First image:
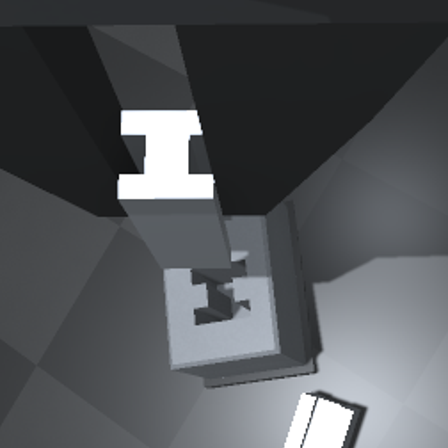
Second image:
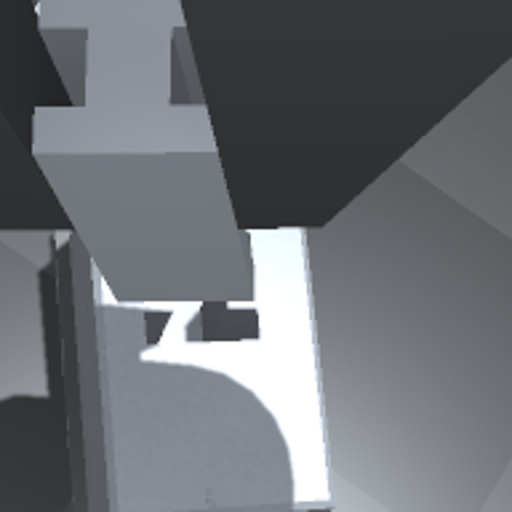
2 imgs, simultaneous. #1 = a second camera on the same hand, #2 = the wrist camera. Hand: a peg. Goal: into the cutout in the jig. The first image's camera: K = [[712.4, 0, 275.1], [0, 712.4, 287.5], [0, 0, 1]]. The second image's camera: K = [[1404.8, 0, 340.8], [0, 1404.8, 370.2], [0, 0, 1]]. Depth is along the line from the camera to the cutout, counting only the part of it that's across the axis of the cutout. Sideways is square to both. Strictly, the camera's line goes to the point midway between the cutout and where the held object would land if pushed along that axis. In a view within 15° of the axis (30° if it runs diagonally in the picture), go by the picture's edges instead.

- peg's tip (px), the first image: (197, 235)
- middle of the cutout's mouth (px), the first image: (220, 292)
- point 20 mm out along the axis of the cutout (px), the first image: (190, 274)
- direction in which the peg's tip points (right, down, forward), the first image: [0.00, 0.23, 0.97]
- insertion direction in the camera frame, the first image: [0.26, 0.20, 0.94]
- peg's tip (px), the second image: (187, 236)
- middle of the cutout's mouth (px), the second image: (199, 287)
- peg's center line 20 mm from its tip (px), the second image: (162, 166)
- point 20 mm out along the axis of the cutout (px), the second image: (225, 235)
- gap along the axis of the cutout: 32.7 mm
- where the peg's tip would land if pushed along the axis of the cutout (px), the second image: (149, 321)
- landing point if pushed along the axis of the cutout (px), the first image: (244, 271)
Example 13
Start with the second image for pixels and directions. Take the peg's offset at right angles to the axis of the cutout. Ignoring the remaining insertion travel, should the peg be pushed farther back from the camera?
Yes.
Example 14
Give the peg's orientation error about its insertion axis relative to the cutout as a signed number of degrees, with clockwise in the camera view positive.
6°
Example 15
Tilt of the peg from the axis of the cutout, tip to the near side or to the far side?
far side
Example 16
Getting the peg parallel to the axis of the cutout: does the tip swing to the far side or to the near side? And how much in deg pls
7° to the near side
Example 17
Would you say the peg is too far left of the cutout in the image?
Yes
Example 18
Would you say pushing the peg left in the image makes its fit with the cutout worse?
Yes
